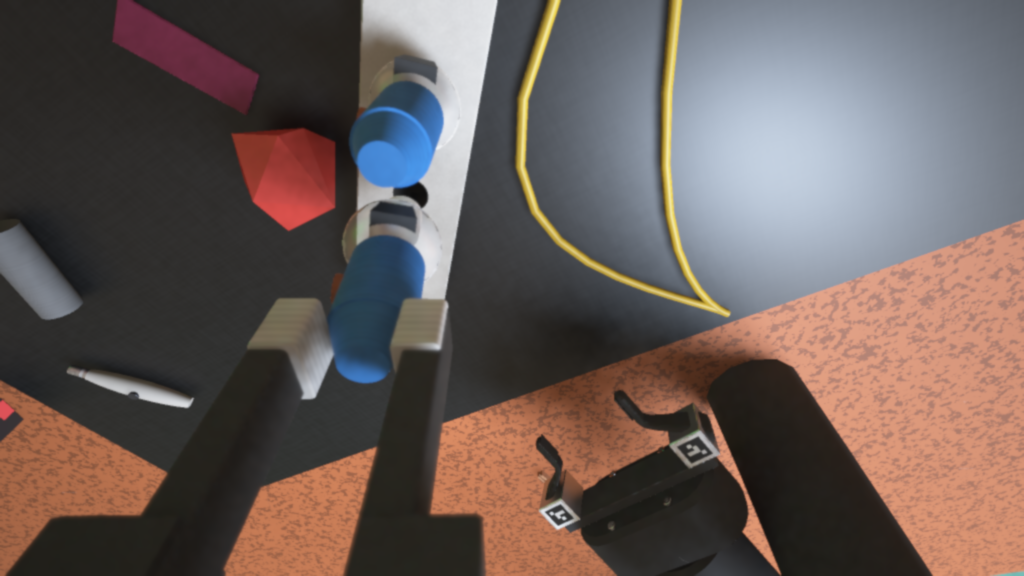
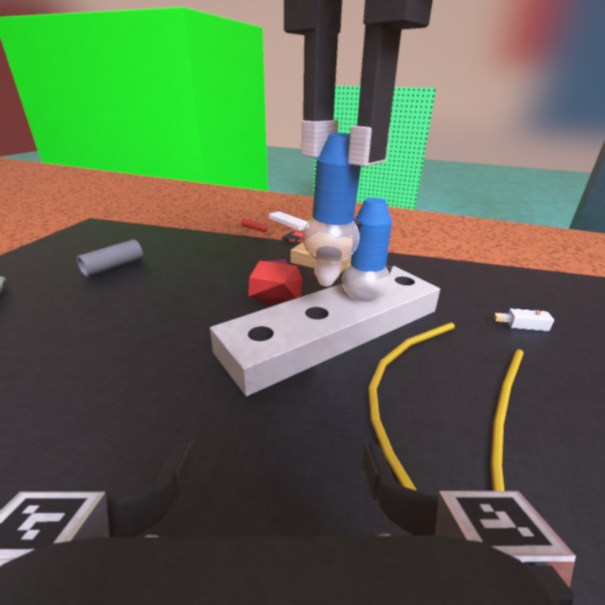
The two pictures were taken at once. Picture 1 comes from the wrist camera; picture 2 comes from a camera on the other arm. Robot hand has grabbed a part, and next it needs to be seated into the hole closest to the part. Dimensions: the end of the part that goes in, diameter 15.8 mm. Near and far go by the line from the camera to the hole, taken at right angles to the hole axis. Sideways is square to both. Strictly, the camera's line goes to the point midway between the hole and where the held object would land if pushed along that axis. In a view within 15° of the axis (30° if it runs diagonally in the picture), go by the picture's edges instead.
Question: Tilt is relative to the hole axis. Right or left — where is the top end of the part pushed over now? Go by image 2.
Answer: It is pushed over to the right.
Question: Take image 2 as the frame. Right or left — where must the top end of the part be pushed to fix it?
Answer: It must be pushed to the left.
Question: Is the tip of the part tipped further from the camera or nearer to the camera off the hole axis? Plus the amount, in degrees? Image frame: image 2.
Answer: Further, 2.4°
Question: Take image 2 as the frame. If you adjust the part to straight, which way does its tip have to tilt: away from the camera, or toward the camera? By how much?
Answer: Toward the camera, 2.4 degrees
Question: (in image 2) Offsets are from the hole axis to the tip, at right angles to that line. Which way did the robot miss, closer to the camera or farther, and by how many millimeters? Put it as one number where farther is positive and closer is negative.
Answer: +3.2 mm
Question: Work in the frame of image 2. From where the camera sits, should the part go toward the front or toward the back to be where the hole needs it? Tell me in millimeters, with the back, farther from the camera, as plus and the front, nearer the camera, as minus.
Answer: -3.2 mm
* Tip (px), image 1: (404, 205)
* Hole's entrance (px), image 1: (410, 195)
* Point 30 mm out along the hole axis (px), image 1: (397, 228)
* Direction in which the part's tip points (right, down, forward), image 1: [-0.07, -0.60, 0.80]
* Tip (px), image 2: (325, 282)
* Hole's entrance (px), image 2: (316, 313)
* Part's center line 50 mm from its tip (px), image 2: (334, 206)
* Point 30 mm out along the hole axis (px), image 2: (318, 272)
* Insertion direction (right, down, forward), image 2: [-0.02, 0.86, 0.52]
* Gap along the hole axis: 21.3 mm
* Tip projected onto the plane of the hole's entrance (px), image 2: (324, 310)
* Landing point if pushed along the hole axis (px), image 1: (412, 183)
